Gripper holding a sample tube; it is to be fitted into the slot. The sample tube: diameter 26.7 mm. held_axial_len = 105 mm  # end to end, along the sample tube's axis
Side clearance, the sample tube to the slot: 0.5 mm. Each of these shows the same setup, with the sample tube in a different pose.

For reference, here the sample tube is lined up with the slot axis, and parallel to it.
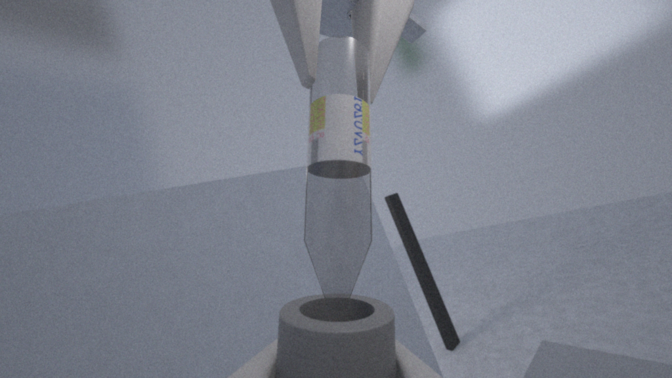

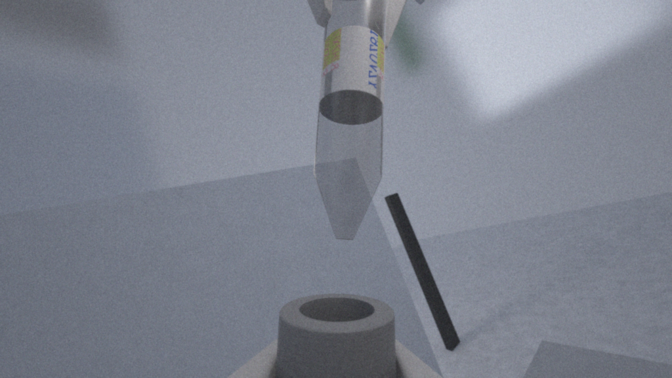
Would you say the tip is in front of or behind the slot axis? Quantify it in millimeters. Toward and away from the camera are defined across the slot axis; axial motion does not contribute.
in front, 3.6 mm
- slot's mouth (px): (337, 307)

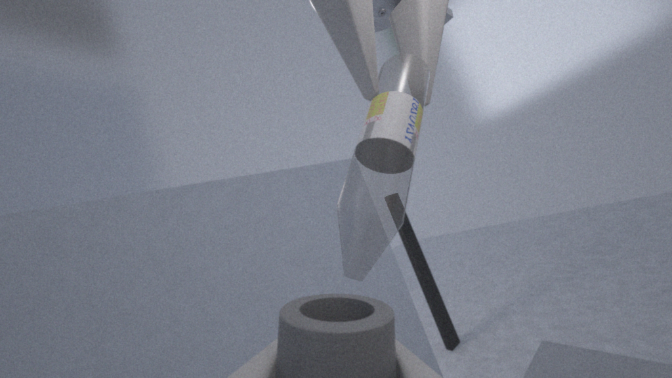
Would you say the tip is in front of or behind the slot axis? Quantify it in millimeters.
in front, 5.5 mm
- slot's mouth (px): (337, 307)

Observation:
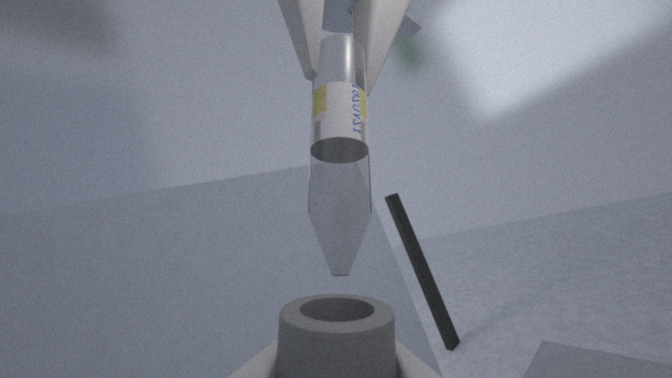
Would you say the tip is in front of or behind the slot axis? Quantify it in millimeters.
behind, 2.2 mm
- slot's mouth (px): (337, 307)

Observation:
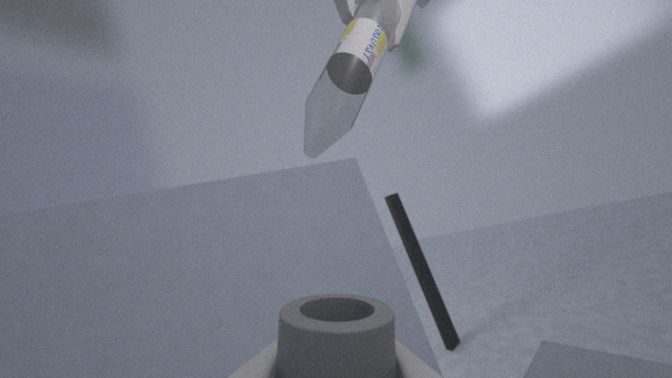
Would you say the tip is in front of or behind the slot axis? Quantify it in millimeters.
behind, 14.0 mm
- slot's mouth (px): (337, 307)

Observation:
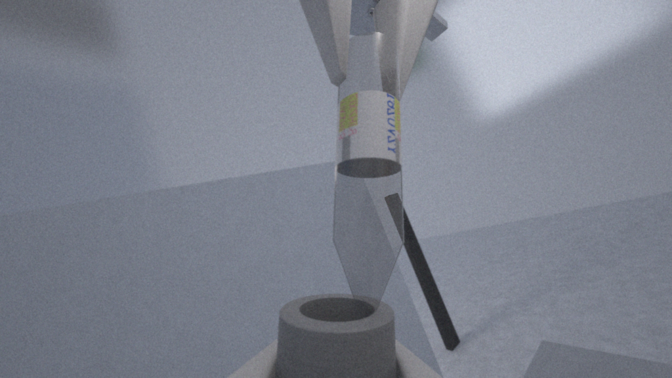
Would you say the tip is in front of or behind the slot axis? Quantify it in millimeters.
in front, 2.3 mm
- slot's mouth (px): (337, 307)

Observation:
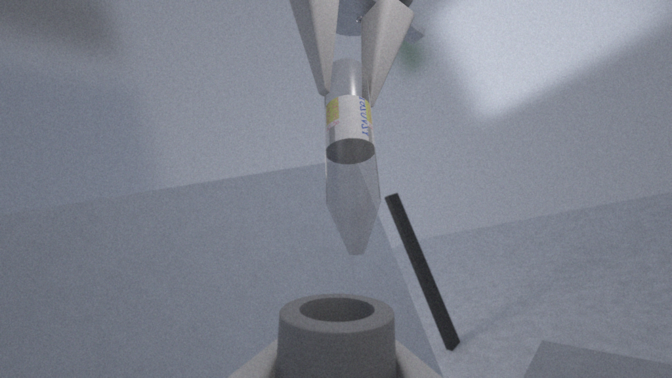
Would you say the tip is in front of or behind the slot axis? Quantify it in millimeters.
behind, 14.7 mm
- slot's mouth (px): (337, 307)

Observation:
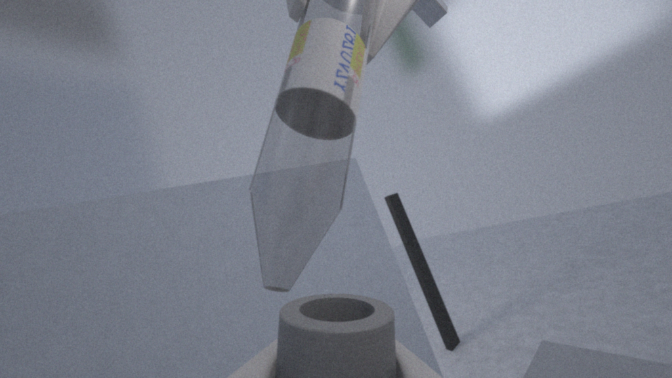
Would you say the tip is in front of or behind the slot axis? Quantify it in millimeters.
in front, 24.9 mm
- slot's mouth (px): (337, 307)
